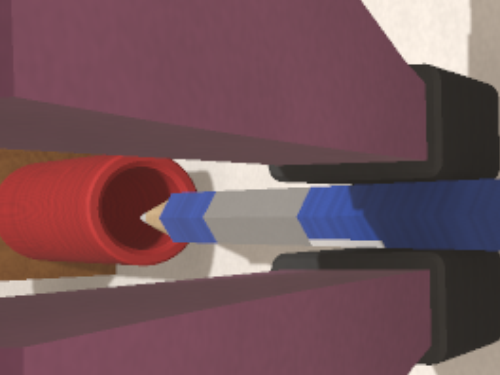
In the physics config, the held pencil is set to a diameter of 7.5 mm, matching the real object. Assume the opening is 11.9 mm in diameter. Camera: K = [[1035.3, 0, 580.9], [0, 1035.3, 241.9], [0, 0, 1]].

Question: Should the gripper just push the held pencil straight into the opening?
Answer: Yes. It's lined up and straight, so slide it straight in.
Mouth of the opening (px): (146, 208)
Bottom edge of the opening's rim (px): (148, 250)
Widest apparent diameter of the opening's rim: 84 px
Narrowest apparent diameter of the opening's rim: 82 px
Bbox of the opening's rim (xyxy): [104, 166, 186, 249]
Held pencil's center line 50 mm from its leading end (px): (344, 216)
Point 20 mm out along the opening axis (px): (215, 206)
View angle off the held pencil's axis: 24 degrees
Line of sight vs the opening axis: 24 degrees
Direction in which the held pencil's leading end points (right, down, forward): [-0.73, -0.01, 0.68]
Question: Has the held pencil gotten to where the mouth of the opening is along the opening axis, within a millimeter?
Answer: Yes
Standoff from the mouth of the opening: 0.2 mm
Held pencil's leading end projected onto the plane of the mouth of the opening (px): (142, 217)
